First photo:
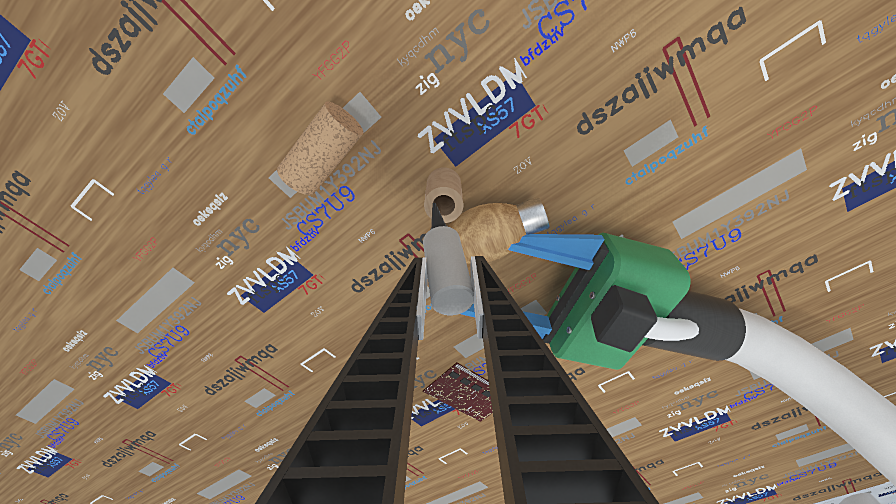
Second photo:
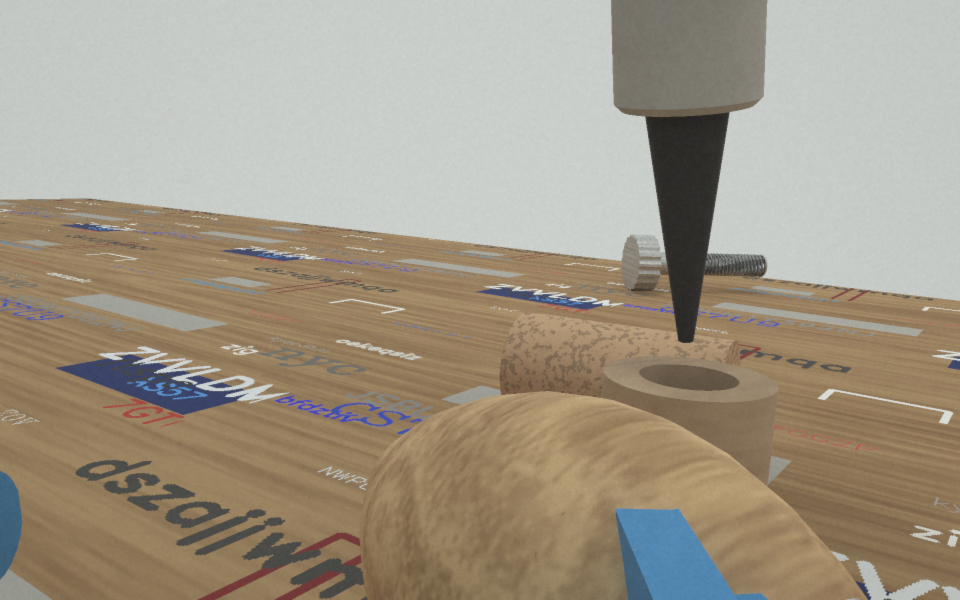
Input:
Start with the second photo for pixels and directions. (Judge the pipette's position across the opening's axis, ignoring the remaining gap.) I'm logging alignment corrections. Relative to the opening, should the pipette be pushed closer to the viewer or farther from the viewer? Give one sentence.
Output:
It should be pushed closer to the viewer.
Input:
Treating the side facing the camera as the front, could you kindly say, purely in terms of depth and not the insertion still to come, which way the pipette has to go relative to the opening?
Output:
Toward the front
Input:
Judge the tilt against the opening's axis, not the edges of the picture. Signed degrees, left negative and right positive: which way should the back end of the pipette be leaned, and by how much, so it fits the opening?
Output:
+4°
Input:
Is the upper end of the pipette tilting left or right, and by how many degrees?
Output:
Left, 4 degrees
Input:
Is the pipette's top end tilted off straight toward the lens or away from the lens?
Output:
Toward the lens, 11 degrees.
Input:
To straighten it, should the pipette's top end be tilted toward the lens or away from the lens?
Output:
Away from the lens, 11 degrees.
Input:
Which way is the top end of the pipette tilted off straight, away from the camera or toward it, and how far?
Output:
Toward the camera, 11 degrees
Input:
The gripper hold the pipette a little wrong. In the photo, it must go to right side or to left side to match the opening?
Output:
Right side
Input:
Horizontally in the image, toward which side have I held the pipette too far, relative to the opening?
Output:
The left.
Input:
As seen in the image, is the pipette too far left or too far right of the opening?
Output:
Too far left
